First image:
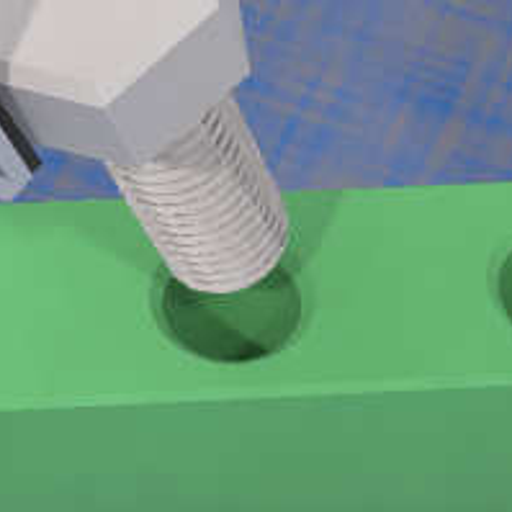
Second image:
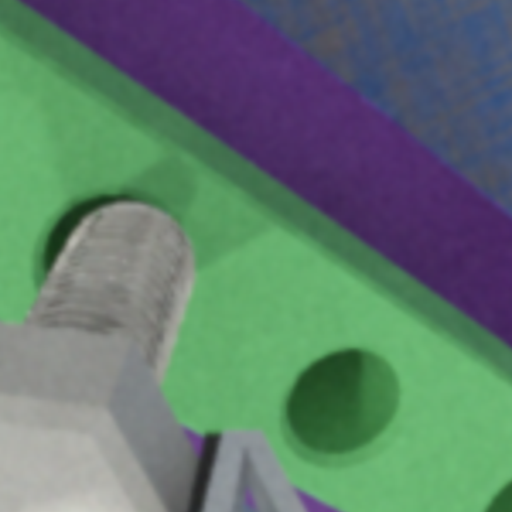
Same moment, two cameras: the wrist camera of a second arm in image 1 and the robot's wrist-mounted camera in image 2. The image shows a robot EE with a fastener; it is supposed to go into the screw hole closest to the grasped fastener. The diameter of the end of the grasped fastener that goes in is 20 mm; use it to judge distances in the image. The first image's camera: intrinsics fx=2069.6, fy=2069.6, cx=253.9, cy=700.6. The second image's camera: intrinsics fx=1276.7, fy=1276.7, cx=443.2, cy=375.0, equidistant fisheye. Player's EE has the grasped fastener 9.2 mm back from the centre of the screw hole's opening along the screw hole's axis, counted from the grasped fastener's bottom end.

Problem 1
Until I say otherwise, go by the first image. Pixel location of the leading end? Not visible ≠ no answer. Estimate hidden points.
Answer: (226, 235)
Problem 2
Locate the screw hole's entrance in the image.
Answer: (232, 296)
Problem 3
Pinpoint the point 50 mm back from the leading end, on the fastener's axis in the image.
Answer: (132, 65)
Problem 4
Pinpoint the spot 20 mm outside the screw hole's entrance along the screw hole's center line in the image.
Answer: (234, 210)
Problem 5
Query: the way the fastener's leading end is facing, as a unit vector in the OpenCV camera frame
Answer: [0.23, 0.22, 0.95]
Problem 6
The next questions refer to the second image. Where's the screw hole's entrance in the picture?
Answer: (111, 262)
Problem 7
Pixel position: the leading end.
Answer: (132, 261)
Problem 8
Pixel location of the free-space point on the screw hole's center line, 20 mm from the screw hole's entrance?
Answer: (132, 315)
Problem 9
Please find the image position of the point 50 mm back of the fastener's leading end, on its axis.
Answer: (60, 427)
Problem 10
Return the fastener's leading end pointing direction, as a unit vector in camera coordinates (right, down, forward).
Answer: [-0.04, -0.46, 0.88]
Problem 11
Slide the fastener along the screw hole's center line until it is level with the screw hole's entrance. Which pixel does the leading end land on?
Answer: (123, 238)
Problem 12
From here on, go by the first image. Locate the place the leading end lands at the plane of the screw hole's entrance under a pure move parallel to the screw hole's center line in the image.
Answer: (225, 274)
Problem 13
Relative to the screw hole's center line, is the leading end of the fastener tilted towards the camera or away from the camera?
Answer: Away
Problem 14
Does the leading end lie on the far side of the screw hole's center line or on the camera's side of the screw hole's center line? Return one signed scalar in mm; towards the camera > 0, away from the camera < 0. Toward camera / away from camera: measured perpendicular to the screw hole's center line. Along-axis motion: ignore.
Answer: -4
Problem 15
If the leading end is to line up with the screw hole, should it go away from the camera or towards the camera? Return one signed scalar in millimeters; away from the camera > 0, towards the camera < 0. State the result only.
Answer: -4
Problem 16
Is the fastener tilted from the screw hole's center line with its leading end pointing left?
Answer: No
